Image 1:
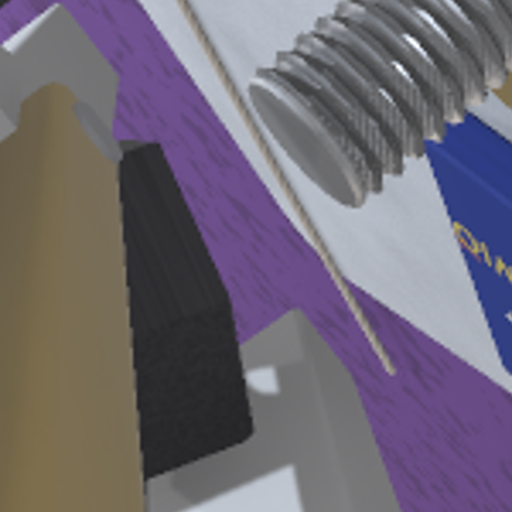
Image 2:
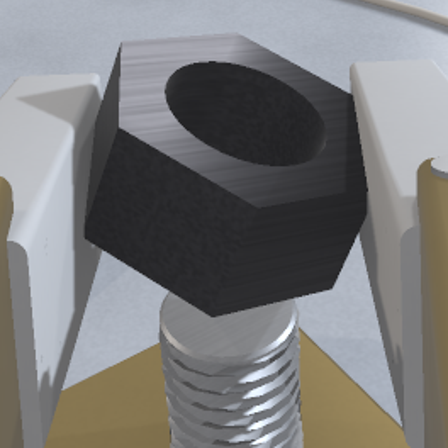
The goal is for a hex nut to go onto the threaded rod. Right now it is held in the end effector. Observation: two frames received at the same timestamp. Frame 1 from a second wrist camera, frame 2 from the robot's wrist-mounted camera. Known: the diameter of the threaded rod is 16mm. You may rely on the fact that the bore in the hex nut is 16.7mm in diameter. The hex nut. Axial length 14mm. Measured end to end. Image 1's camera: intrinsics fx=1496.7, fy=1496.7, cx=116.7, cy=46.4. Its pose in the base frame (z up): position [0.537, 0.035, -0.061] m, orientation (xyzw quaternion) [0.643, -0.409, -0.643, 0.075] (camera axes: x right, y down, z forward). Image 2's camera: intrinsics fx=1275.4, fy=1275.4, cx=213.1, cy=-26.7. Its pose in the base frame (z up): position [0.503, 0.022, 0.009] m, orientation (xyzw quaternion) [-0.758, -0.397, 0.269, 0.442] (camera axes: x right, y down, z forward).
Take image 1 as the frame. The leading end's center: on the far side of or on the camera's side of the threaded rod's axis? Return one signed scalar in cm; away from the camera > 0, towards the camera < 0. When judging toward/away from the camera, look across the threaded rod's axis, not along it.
-0.3
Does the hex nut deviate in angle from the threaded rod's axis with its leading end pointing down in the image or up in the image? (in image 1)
down
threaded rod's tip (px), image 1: (300,145)
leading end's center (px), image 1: (186,279)
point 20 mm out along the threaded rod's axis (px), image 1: (132,287)
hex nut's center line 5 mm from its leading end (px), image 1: (133,299)
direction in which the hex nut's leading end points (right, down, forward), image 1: [0.93, -0.31, 0.20]
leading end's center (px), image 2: (205,216)
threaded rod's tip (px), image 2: (227,309)
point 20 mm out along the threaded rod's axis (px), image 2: (218,162)
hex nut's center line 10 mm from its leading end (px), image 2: (235,140)
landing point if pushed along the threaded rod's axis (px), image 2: (214,335)
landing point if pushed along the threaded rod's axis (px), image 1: (325,161)
